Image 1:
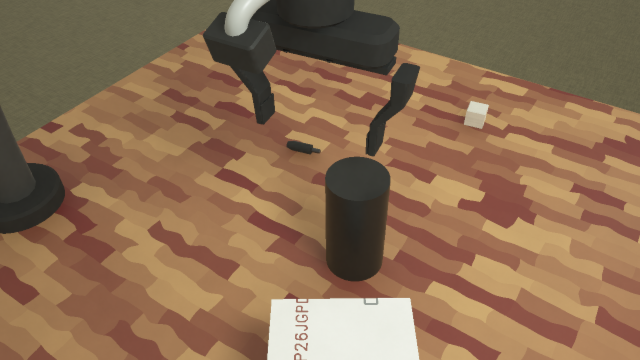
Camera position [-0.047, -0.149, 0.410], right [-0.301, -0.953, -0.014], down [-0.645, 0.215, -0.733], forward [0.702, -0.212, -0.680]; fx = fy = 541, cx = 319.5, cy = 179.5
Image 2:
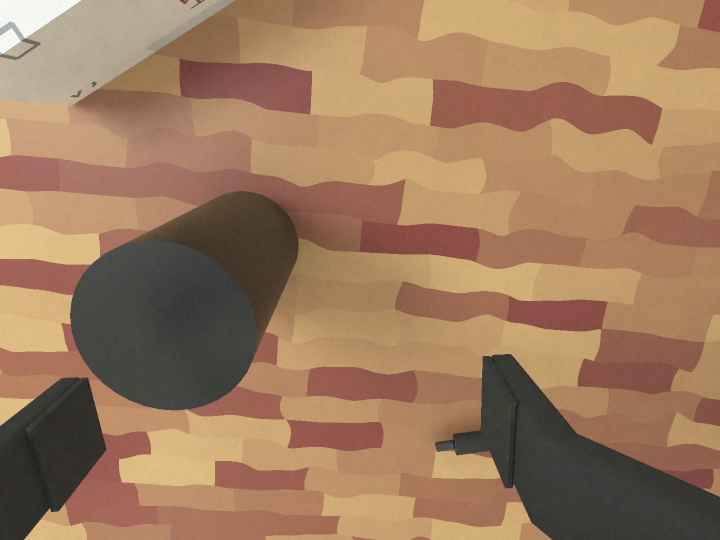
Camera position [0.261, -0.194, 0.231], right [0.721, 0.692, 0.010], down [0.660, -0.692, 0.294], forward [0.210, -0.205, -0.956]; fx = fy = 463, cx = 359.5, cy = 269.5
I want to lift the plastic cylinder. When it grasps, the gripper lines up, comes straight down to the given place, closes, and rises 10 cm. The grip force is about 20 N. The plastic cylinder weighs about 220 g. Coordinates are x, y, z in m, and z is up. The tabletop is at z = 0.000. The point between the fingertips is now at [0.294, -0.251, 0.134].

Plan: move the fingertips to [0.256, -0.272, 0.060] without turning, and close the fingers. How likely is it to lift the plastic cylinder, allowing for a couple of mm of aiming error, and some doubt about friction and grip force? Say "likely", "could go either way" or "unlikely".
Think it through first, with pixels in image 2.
Open fingertips: [86, 276] and [324, 263]
Their height above the table: 0.060 m
Way in: clear.
The fingers overlap it by 0.045 m from their tips.
Width at the pads: 0.053 m
Once gripped, the pads press on it head-on.
Weight: about 220 g
Center of mass: [215, 275], 0.005 m horizontally from the middle of where it's gripped
The pads can hold that.
Answer: likely

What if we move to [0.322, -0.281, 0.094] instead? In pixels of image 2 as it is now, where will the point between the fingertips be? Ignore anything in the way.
[310, 441]

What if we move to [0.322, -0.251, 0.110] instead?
[370, 413]

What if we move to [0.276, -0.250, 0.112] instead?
[251, 318]

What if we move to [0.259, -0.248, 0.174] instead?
[78, 409]
